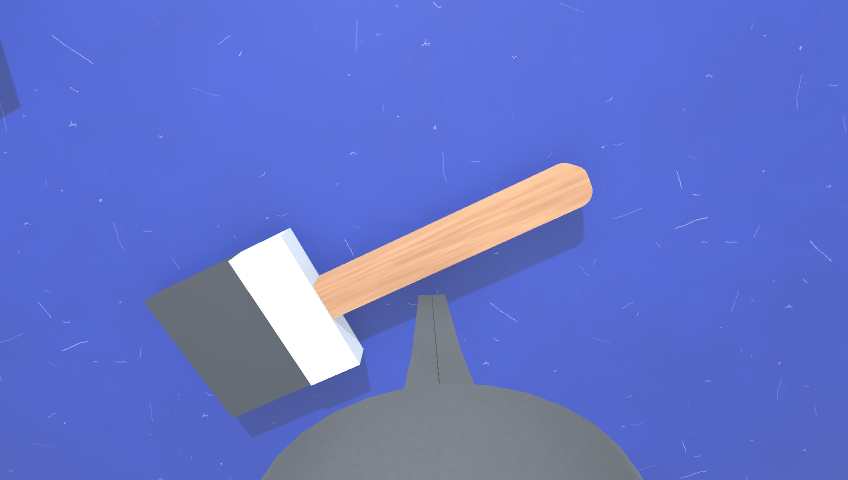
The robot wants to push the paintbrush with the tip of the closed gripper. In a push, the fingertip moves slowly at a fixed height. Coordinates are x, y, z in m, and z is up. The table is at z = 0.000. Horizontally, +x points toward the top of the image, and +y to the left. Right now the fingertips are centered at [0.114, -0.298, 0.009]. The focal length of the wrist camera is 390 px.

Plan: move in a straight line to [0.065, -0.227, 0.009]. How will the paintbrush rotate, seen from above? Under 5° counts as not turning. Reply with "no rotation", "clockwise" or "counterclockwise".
clockwise

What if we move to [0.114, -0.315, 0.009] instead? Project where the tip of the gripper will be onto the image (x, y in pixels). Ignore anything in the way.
[469, 304]
